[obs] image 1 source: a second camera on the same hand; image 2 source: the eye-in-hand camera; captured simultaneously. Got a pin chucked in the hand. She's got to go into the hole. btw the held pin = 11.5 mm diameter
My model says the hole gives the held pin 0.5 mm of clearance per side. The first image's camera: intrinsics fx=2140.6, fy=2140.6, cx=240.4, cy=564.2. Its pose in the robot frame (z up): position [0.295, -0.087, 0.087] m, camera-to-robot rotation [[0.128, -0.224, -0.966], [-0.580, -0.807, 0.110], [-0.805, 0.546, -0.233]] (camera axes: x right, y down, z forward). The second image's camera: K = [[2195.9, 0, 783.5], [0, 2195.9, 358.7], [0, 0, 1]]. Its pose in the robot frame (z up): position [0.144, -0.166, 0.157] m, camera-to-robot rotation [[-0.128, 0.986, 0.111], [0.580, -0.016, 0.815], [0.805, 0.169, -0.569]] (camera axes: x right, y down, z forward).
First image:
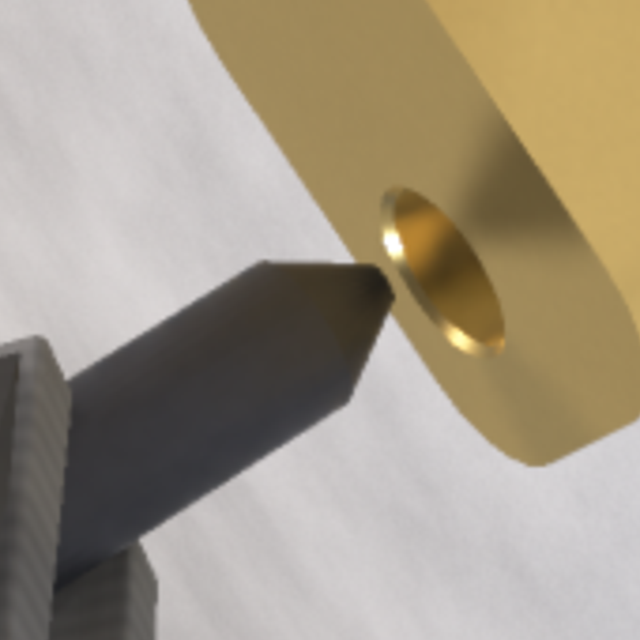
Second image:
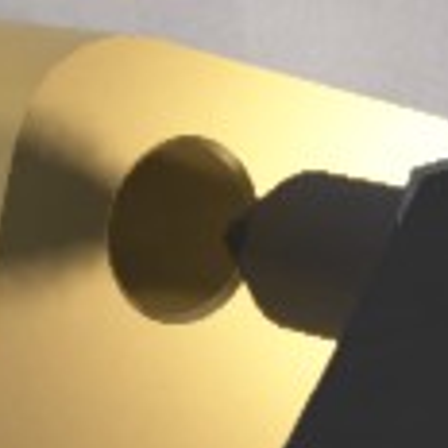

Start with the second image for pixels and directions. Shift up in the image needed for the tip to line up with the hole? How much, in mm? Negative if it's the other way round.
0
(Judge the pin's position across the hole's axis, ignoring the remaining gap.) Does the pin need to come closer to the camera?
Yes.
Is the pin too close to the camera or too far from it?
Too far
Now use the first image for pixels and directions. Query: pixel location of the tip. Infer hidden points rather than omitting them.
[381, 283]
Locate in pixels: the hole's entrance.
[441, 273]
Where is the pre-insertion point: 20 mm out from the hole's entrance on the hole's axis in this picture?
[209, 426]
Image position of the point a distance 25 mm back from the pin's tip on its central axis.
[82, 472]
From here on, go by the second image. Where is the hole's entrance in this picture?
[185, 230]
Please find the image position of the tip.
[241, 236]
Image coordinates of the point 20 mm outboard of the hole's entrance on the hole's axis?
[379, 270]
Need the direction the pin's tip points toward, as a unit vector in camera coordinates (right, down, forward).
[-0.81, -0.18, 0.56]
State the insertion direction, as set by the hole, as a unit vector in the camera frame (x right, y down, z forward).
[-0.80, -0.17, 0.57]
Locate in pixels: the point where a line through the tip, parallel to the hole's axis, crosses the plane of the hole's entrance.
[205, 228]
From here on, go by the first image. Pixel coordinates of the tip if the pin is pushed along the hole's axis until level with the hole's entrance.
[425, 254]
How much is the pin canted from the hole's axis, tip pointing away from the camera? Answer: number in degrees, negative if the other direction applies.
+1
